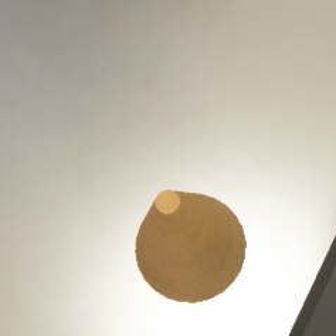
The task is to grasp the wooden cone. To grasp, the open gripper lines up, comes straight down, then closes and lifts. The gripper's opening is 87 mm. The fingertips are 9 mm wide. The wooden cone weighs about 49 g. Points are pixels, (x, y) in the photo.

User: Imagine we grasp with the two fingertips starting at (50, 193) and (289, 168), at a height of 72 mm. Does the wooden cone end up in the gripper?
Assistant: No
